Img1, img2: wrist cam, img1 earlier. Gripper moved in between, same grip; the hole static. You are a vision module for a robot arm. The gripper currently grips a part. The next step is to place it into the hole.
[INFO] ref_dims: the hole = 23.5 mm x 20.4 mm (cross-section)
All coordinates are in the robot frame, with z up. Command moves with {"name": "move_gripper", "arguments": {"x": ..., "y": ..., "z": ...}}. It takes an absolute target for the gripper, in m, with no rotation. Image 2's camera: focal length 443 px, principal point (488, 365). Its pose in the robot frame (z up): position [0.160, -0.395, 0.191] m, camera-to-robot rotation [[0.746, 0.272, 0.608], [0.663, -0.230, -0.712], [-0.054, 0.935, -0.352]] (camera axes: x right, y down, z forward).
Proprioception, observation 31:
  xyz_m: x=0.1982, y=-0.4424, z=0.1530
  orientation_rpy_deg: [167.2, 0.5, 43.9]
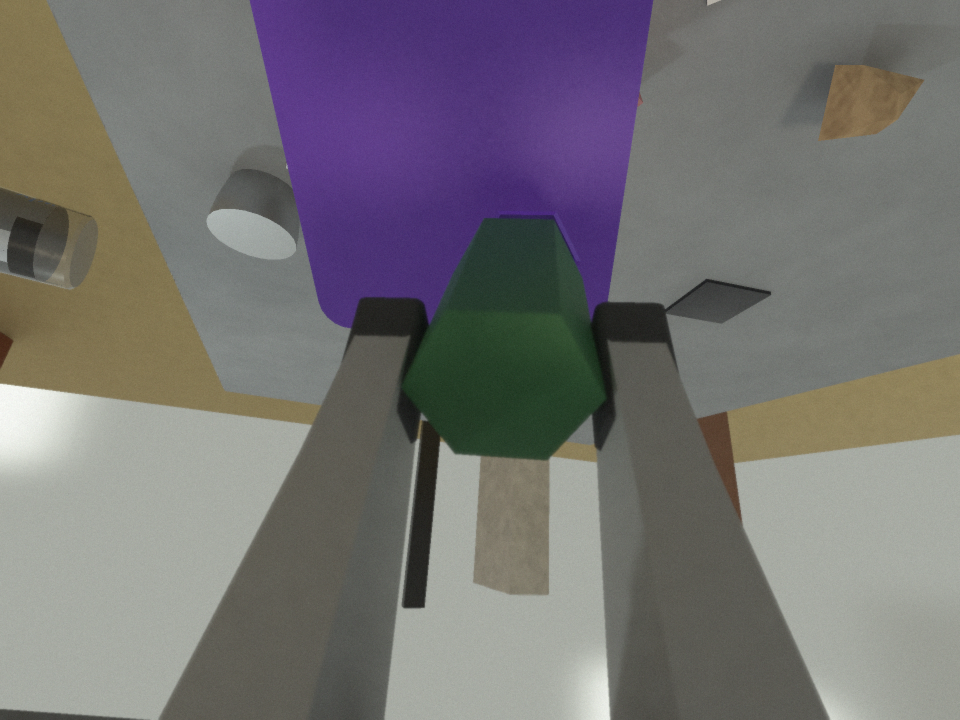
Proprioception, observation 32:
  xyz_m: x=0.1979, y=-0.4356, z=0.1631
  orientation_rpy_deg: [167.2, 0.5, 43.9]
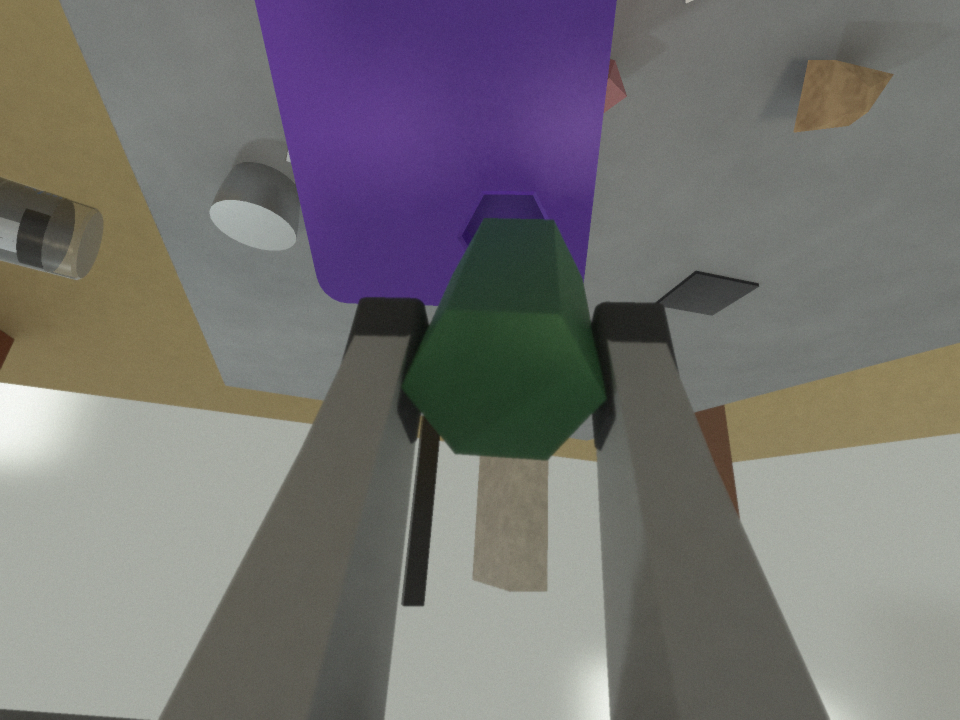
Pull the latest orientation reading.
[167.2, 0.5, 43.9]

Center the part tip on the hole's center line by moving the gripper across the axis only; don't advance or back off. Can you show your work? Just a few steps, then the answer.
Now at x=0.1979, y=-0.4356, z=0.1631
Move by x=0.0003, y=-0.0045, z=0.0026
x: 0.1979 + 0.0003 = 0.1982
y: -0.4356 - 0.0045 = -0.4401
z: 0.1631 + 0.0026 = 0.1657
=> {"name": "move_gripper", "arguments": {"x": 0.1982, "y": -0.4401, "z": 0.1657}}

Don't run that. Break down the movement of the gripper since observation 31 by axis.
x=-0.0003, y=0.0068, z=0.0101

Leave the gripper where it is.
{"name": "move_gripper", "arguments": {"x": 0.1979, "y": -0.4356, "z": 0.1631}}
